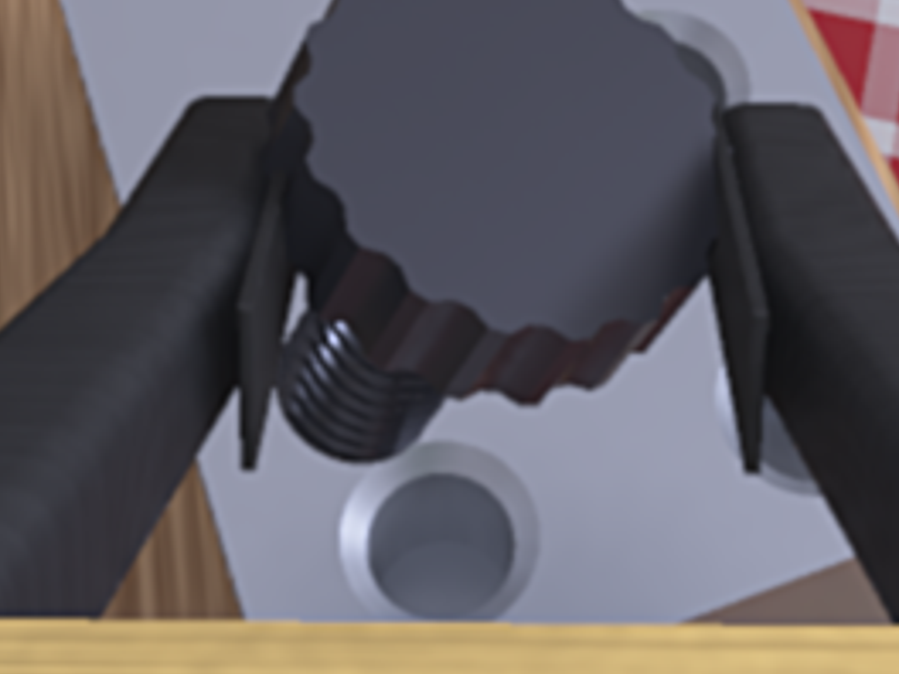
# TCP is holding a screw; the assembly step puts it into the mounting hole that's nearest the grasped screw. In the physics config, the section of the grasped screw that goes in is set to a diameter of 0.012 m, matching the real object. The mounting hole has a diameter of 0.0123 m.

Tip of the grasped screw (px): (351,391)
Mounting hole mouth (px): (440,536)
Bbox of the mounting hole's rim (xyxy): [365, 464, 515, 612]
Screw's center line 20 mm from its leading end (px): (442,250)
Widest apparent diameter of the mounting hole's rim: 151 px
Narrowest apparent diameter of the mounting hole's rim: 146 px
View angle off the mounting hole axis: 20°
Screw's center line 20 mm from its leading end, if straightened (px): (336,268)
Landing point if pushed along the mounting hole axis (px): (366,527)

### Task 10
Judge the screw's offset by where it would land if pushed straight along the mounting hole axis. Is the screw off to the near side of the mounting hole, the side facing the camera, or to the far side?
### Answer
far

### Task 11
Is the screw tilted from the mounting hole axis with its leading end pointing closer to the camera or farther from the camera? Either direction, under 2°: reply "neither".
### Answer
Closer

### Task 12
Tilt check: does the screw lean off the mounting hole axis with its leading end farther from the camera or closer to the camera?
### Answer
Closer
